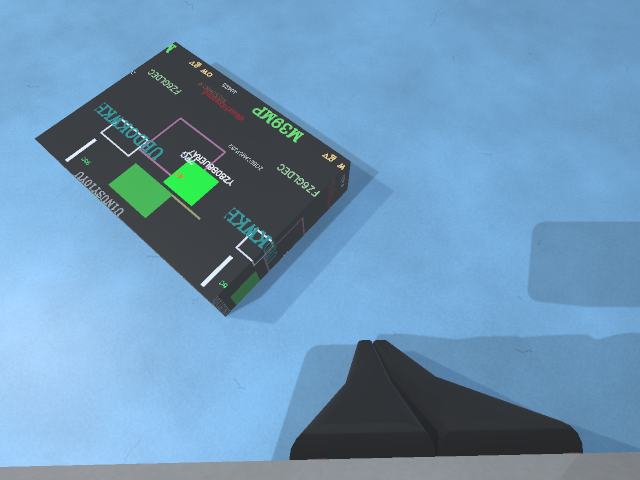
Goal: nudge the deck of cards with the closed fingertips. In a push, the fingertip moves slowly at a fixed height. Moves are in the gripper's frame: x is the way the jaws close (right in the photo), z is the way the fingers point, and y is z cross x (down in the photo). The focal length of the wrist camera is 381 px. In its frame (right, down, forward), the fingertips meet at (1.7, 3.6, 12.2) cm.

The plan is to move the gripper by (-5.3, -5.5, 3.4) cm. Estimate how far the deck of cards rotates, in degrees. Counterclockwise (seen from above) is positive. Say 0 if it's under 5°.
0
